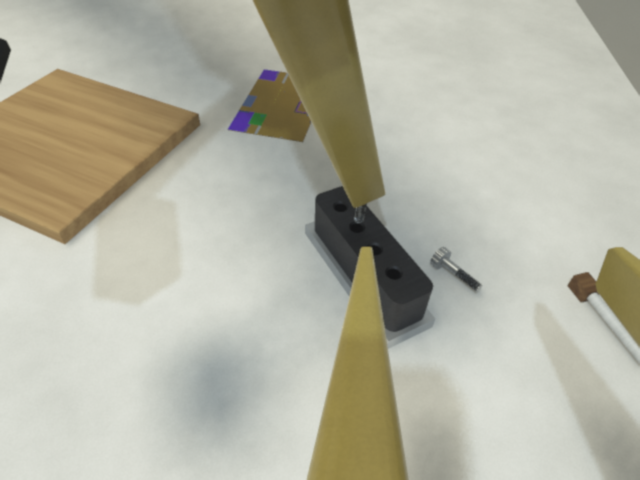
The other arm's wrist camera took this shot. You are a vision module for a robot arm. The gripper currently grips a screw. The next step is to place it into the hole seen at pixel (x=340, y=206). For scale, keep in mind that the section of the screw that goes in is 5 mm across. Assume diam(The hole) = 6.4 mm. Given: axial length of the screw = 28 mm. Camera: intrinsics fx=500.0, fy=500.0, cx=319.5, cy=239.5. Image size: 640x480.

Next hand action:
Swing the screw's rear end 3° left and 4° away from the camera, pivoting on its tip. Shift the screw 9.7 mm left and 10.2 mm away from the camera. Then slide it straight in.
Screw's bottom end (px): (358, 219)
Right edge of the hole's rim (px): (346, 207)
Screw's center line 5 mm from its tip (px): (360, 212)
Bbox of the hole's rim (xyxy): [334, 202, 346, 210]
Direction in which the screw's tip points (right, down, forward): [-0.07, 0.61, 0.79]
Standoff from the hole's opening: 2.2 mm
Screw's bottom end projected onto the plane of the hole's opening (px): (358, 222)
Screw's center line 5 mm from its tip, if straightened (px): (359, 212)
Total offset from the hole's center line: 14.1 mm
